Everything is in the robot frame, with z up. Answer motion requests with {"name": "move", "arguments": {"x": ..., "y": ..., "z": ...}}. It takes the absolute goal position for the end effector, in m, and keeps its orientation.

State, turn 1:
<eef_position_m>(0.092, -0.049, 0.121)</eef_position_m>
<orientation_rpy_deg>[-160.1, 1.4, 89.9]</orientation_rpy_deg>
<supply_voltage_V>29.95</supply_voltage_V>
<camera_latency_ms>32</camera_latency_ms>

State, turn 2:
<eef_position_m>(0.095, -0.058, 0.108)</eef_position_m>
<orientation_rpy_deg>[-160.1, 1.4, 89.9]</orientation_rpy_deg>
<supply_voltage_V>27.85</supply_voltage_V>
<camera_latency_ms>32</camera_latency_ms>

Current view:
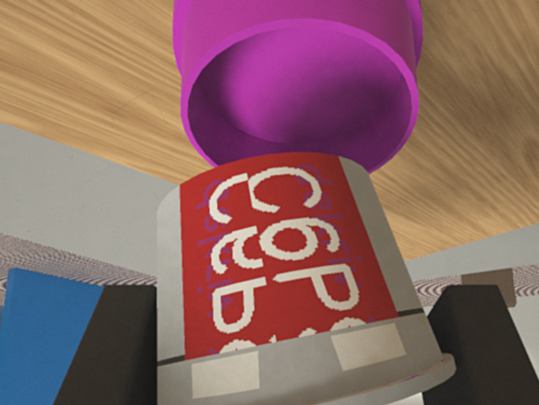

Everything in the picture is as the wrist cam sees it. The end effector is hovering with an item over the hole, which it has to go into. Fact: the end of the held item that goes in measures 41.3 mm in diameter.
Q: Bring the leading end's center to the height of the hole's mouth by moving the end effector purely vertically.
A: {"name": "move", "arguments": {"x": 0.095, "y": -0.058, "z": 0.089}}

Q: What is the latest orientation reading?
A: [-160.1, 1.4, 89.9]
